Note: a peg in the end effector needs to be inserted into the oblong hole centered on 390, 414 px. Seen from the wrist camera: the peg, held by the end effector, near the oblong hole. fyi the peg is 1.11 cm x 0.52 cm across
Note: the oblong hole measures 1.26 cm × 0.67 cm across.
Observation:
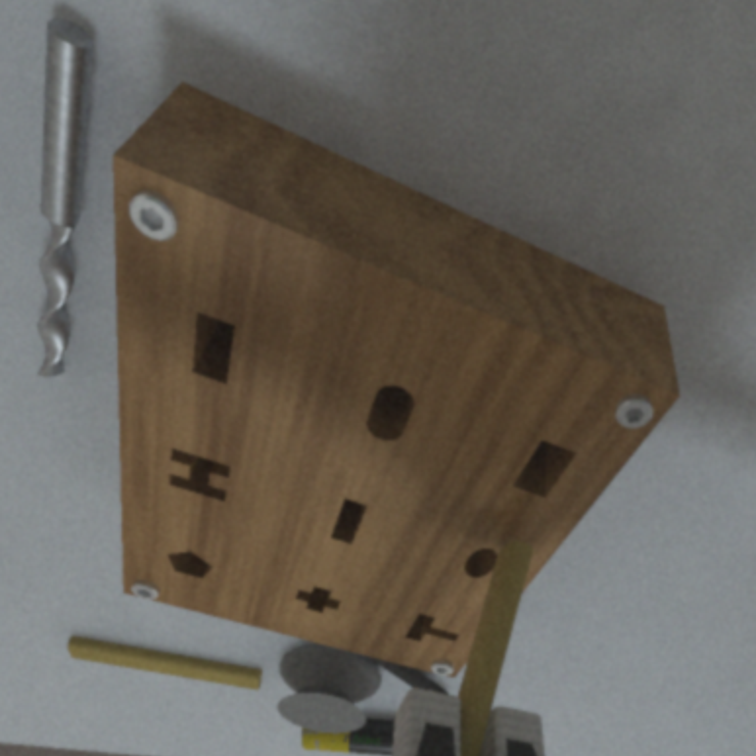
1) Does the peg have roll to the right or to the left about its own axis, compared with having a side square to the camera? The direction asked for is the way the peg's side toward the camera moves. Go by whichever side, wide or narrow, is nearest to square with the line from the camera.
Right

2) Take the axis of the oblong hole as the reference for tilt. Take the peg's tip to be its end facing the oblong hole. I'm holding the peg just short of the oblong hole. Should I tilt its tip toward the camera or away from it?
Away from the camera.

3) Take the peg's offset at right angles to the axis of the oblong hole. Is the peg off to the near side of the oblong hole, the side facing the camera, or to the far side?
far

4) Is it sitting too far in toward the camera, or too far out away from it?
Too far out away from it

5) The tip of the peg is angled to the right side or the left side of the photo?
It is angled to the right side.

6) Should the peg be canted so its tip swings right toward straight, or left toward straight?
Left

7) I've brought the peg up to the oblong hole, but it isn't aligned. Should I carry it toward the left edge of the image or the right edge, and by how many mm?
The left edge, 26.7 mm

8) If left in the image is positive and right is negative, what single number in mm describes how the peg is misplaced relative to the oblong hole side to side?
-26.7 mm

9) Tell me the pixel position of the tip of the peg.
(515, 551)

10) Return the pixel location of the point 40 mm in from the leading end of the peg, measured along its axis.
(463, 741)

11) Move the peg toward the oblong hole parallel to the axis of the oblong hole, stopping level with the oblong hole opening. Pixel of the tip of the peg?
(516, 536)
